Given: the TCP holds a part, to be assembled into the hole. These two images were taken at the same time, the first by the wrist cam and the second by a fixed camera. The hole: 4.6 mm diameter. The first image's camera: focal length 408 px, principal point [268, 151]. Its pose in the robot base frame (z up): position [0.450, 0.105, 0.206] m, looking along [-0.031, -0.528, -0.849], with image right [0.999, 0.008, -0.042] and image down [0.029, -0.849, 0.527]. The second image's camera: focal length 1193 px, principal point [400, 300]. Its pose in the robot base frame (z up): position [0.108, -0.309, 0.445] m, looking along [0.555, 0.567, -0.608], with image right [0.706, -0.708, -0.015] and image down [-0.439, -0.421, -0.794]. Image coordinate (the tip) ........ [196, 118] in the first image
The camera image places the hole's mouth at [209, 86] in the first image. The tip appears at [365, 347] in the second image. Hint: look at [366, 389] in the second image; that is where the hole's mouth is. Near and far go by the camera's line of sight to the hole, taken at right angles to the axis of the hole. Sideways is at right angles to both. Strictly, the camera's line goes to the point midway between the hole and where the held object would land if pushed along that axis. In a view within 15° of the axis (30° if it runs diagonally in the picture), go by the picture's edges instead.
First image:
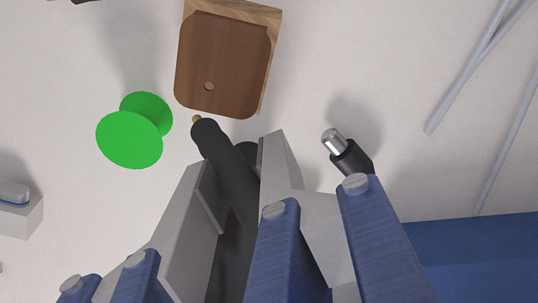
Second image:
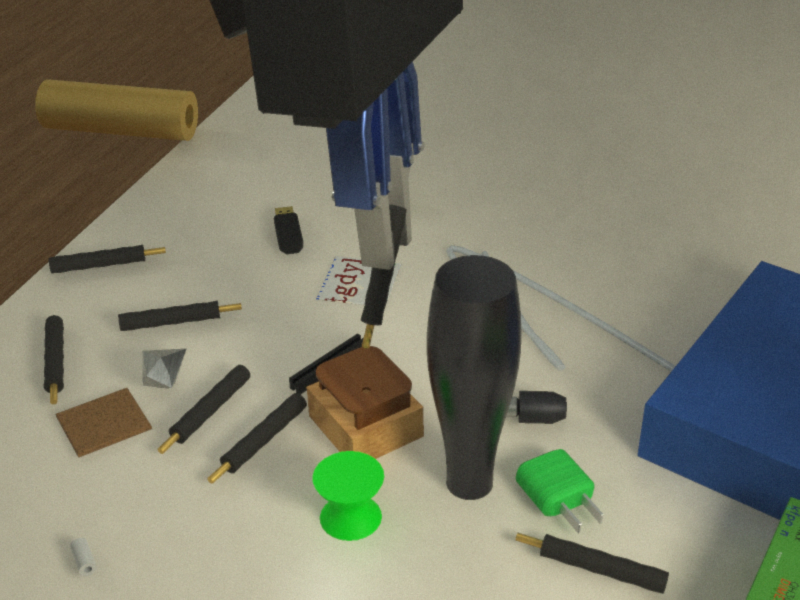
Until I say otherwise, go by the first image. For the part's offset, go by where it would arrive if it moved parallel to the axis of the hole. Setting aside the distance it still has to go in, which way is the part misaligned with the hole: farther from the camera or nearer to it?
Farther
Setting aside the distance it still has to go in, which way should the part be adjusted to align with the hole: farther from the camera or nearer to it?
Nearer
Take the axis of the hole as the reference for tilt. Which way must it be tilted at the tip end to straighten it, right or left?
right
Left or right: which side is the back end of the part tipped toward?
Right
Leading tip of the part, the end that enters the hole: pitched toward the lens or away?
Away
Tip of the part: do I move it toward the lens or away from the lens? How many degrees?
Toward the lens, 15.9°
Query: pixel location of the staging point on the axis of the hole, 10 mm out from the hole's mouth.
[205, 96]
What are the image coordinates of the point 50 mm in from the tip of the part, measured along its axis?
[236, 178]
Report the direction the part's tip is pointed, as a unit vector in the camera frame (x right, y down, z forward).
[-0.38, -0.41, 0.83]
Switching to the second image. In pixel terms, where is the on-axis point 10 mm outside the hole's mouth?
[365, 375]
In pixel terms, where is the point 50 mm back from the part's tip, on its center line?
[386, 251]
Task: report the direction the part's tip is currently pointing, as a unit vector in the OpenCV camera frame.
[-0.21, 0.94, 0.27]
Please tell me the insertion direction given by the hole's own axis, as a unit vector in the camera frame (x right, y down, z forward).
[0.02, 0.79, 0.61]
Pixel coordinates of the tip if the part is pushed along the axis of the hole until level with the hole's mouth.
[367, 390]
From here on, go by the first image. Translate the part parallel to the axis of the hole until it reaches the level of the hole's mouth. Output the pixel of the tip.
[209, 89]
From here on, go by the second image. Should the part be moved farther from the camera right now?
Yes
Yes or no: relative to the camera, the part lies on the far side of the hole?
No
